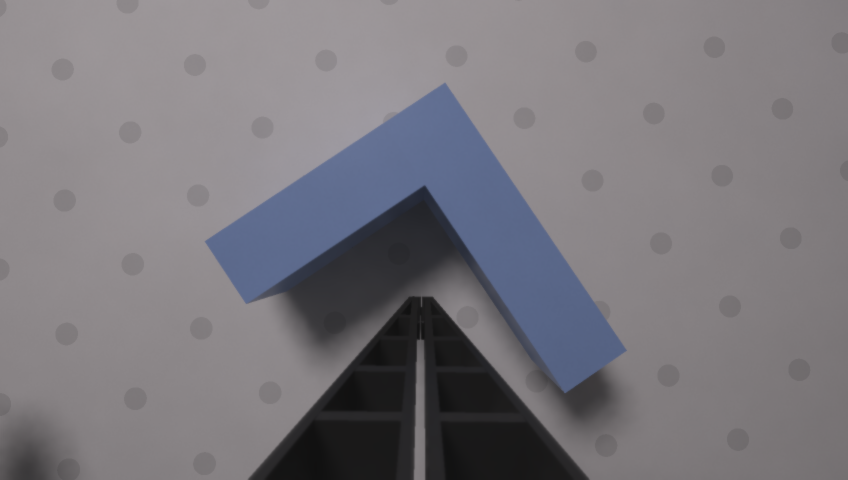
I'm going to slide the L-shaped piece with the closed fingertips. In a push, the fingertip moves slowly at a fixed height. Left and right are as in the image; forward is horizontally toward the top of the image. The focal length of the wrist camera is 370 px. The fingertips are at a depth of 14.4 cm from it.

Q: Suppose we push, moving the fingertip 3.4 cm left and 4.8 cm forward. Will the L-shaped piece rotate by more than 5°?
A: Yes

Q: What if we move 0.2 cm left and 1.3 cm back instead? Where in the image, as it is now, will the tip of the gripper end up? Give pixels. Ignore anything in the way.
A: (414, 336)

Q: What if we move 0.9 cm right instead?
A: (445, 304)

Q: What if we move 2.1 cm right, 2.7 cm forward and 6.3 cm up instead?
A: (514, 221)

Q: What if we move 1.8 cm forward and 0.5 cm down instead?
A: (421, 256)
